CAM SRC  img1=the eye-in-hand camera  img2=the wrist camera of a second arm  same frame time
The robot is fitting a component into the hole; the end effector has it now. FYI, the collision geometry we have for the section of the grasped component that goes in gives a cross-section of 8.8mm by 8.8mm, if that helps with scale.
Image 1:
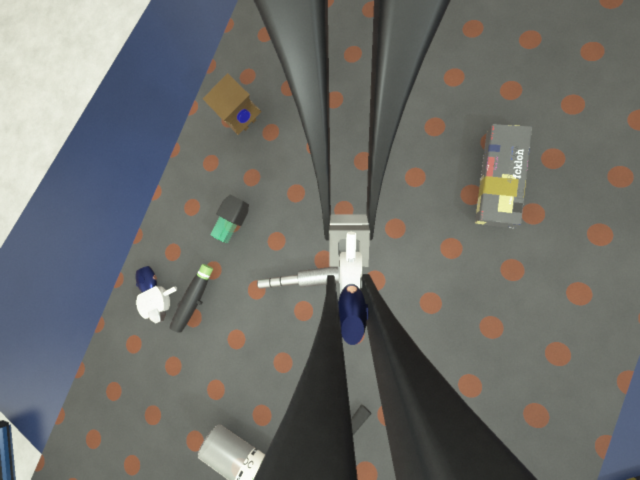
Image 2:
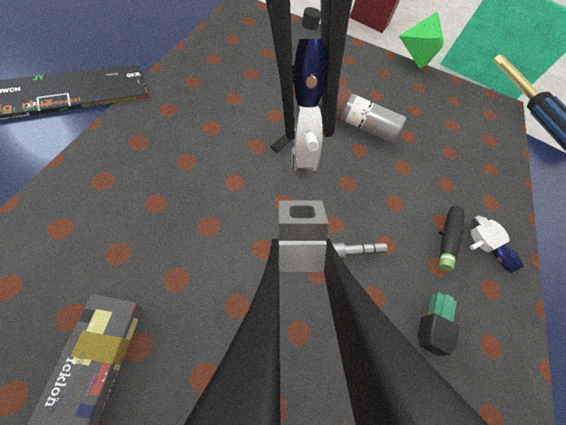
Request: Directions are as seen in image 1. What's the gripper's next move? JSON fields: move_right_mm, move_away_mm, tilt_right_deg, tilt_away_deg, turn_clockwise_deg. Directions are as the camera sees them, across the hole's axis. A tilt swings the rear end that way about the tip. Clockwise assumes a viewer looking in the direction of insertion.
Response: {"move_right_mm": 0.1, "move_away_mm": -0.1, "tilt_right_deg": 0, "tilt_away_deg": 0, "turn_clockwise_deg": 0}

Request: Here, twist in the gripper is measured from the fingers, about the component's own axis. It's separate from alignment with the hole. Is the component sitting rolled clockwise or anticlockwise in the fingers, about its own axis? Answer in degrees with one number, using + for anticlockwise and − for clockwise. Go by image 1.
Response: 0.0
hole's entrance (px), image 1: (349, 249)
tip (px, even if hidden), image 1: (349, 263)
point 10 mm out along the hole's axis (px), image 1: (349, 258)
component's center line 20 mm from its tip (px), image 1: (350, 289)
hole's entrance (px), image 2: (302, 211)
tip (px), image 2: (304, 176)
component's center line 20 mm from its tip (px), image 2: (306, 119)
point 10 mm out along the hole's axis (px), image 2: (303, 187)
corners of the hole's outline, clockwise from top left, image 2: (289, 205), (313, 205), (315, 217), (290, 217)
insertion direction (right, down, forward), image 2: [-0.01, 0.87, 0.50]
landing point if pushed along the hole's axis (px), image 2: (302, 211)
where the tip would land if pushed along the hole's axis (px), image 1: (349, 249)

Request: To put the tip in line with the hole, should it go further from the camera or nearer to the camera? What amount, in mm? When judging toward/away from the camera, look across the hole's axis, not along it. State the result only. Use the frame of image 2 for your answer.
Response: nearer, 0.1 mm
